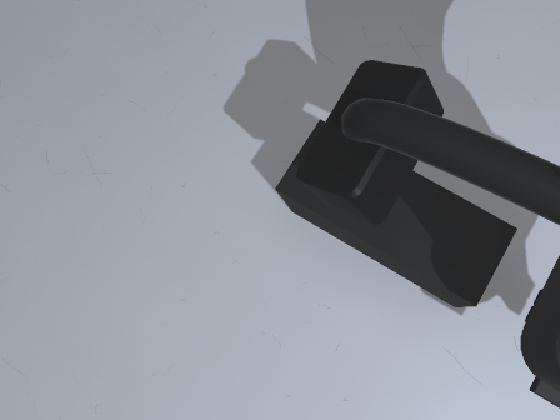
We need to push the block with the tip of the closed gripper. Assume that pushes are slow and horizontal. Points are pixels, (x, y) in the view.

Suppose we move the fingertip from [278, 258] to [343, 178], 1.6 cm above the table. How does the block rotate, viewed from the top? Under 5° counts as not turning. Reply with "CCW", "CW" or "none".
CW
